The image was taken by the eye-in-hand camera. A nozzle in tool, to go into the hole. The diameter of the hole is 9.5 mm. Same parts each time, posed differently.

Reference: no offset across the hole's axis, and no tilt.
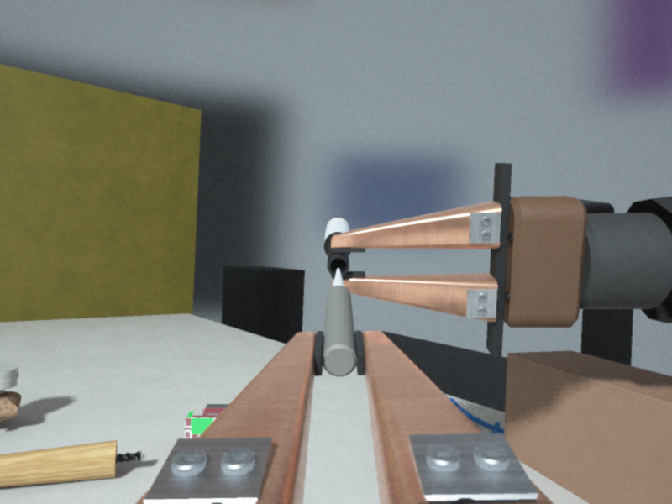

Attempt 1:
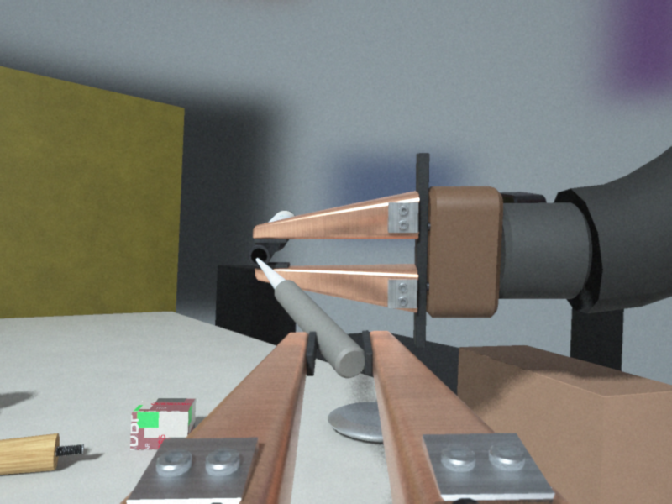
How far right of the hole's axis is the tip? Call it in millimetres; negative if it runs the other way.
+2
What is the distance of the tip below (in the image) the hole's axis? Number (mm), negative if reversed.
-2
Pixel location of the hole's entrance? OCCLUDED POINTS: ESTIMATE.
(259, 256)

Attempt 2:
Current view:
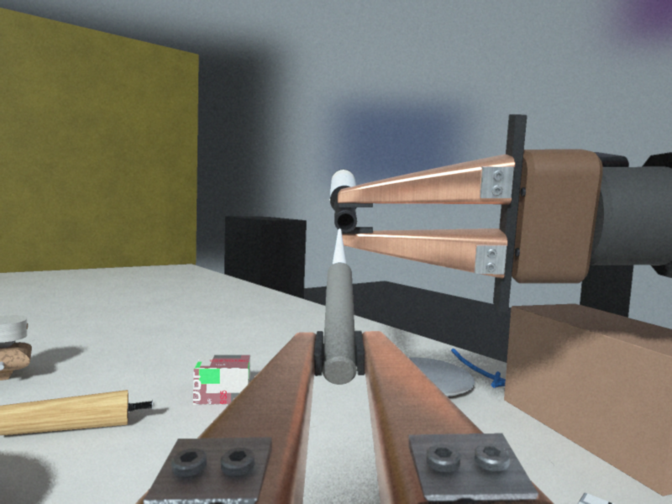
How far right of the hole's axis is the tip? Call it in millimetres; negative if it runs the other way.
-3
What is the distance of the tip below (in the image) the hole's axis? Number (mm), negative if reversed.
+2
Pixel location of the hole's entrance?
(345, 221)

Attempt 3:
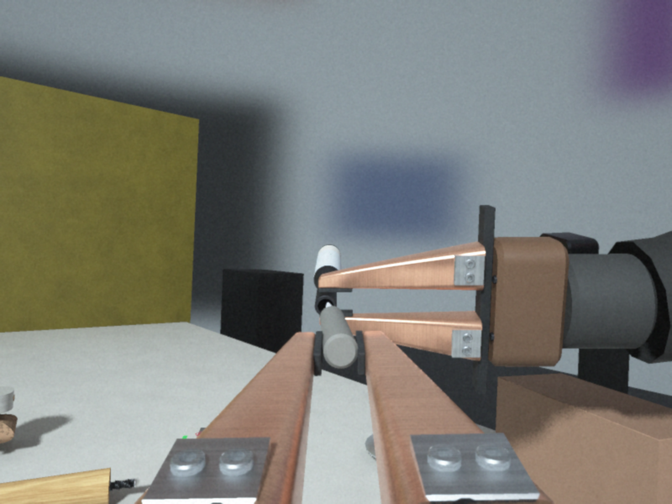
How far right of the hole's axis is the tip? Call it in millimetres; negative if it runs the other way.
+1
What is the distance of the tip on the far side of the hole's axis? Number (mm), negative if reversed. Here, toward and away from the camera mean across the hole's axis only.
-5
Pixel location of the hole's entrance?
(325, 306)

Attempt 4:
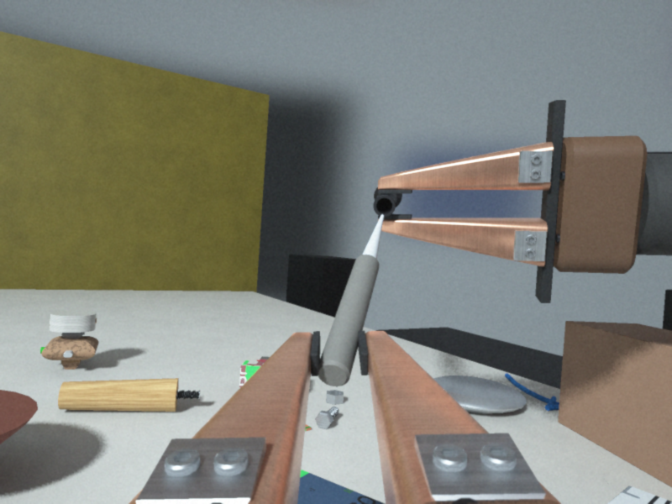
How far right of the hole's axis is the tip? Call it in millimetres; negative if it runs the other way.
0
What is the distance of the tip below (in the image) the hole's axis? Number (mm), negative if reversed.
+2
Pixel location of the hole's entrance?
(384, 205)

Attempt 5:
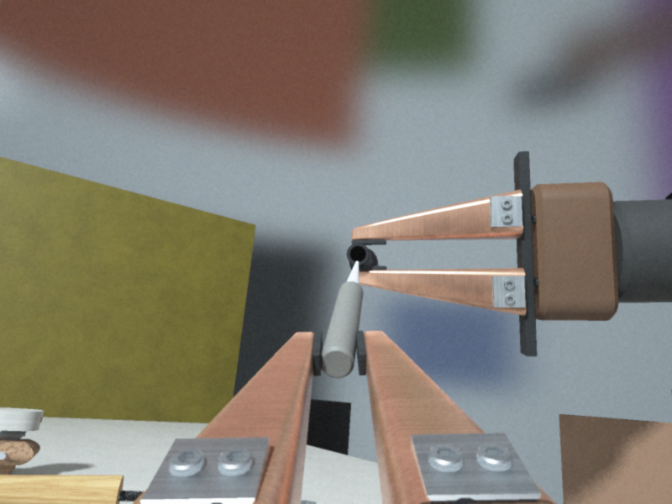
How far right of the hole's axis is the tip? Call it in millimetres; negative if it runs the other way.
0
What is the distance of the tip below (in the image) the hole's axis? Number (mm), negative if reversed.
+6
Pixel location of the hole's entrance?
(357, 253)

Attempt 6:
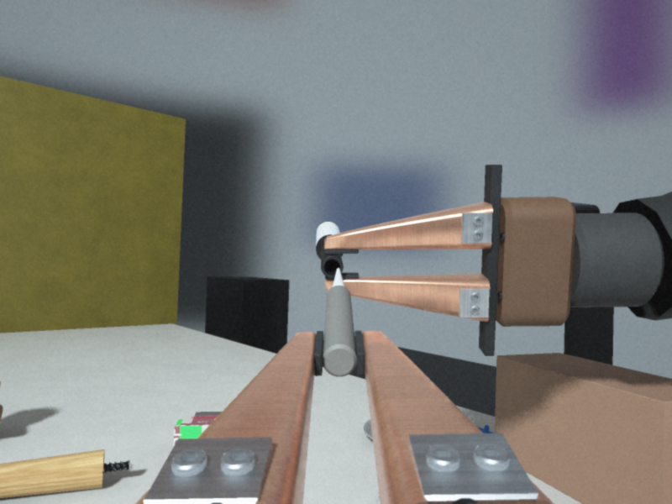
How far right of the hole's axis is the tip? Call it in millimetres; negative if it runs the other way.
+3
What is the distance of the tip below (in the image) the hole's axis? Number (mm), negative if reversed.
0
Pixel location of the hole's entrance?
(332, 267)

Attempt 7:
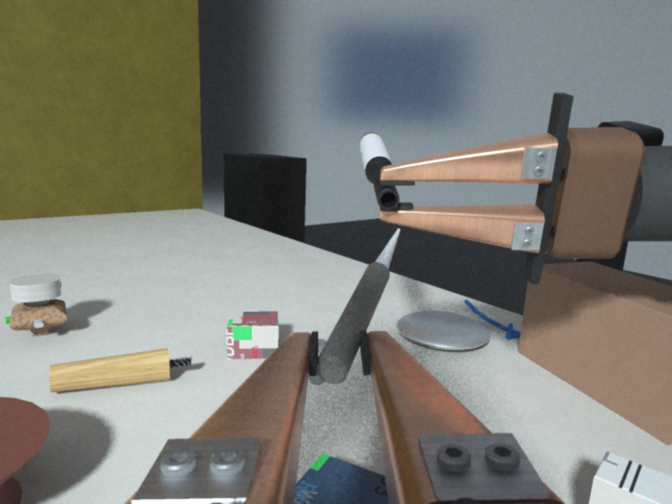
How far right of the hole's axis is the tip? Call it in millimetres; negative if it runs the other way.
+1
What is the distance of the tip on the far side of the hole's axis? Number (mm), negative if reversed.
+8
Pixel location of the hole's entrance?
(388, 199)
